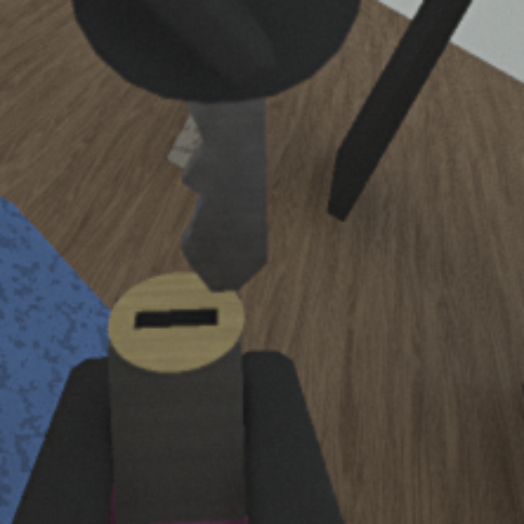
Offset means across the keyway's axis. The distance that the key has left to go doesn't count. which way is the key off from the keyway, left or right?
right
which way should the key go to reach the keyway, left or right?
left
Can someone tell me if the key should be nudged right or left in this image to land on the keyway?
It should be nudged left.
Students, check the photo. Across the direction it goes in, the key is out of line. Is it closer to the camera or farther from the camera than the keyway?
Closer
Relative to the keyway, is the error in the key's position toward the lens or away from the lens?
Toward the lens
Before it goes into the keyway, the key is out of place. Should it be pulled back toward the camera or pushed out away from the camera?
Pushed out
